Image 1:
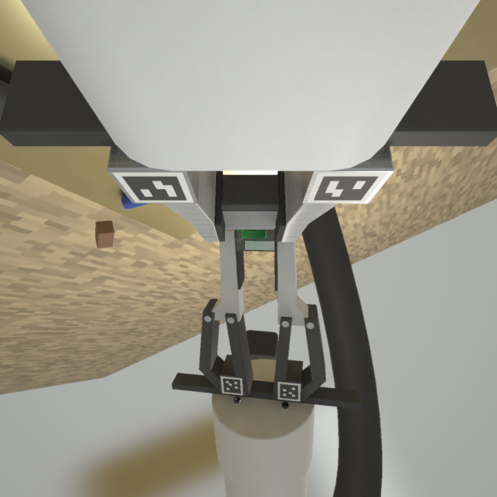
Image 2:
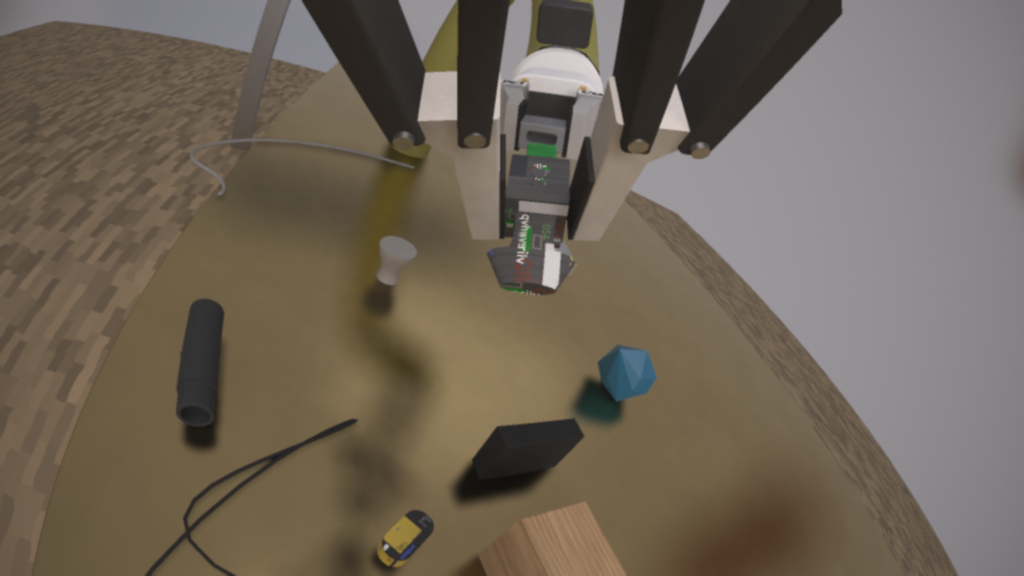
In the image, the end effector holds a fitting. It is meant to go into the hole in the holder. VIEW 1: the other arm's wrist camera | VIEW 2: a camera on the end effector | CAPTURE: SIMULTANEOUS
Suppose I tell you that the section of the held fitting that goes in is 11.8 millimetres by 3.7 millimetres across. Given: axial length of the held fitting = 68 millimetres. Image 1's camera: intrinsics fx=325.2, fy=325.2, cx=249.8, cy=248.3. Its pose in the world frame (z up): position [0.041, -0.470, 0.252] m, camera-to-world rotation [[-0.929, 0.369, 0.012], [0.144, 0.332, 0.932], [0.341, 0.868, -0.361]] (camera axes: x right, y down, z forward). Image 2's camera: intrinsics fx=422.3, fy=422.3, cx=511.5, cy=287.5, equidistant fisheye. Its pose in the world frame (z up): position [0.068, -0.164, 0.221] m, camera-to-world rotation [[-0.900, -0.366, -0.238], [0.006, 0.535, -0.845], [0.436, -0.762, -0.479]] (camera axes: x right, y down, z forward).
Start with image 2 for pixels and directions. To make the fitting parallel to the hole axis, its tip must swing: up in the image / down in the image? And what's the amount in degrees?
21° down

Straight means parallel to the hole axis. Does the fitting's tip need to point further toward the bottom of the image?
Yes

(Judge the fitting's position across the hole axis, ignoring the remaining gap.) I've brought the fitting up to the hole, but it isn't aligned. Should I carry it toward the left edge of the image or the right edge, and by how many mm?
The left edge, 2 mm

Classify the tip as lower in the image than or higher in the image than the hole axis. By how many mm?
1 mm higher

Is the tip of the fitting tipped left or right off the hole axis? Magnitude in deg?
1° left

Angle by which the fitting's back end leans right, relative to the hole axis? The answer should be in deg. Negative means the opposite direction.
+1

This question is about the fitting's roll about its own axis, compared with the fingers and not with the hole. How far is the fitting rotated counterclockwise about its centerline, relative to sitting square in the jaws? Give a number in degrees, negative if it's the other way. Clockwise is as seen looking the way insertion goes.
0

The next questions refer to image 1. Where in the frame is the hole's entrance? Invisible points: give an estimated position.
(250, 216)

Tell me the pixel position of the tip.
(253, 234)

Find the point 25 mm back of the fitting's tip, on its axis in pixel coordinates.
(255, 233)

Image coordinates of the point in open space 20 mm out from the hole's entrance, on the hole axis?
(250, 232)

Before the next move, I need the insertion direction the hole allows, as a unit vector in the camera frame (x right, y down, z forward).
[0.00, -0.29, -0.96]

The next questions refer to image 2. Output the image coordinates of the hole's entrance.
(541, 138)

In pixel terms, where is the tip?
(542, 147)

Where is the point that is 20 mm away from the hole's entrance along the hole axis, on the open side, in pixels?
(537, 149)

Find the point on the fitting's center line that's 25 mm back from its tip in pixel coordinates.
(538, 189)

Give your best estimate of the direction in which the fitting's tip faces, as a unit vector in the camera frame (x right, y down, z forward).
[0.11, -0.82, 0.56]

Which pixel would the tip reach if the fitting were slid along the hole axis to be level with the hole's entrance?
(545, 136)

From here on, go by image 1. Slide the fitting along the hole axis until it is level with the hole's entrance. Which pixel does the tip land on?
(254, 218)
